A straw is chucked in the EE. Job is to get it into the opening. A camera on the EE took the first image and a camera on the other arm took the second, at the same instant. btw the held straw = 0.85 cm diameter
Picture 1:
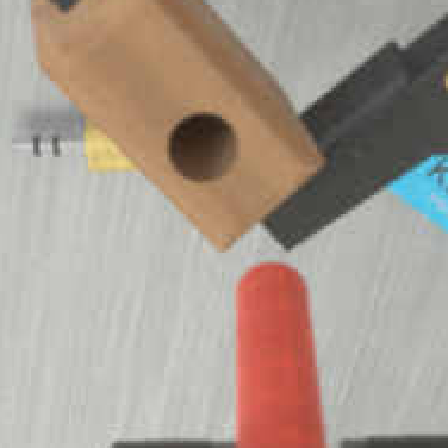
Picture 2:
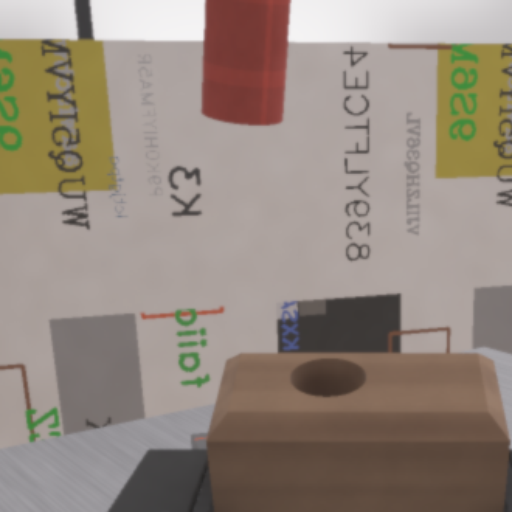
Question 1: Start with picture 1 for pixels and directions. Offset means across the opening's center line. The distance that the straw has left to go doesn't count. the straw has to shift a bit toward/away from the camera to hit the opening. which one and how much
toward, 8 mm

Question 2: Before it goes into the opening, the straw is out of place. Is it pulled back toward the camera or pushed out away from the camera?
Pushed out

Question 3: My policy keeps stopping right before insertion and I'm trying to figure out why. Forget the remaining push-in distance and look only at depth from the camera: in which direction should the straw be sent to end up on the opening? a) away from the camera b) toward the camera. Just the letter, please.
b

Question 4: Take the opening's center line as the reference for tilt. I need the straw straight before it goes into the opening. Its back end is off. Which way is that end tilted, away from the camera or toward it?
Toward the camera.

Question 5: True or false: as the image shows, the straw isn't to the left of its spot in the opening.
True

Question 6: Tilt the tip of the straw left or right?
Left

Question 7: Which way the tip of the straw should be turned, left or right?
It should be turned to the left.

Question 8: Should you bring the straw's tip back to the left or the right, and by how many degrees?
The left, 7°
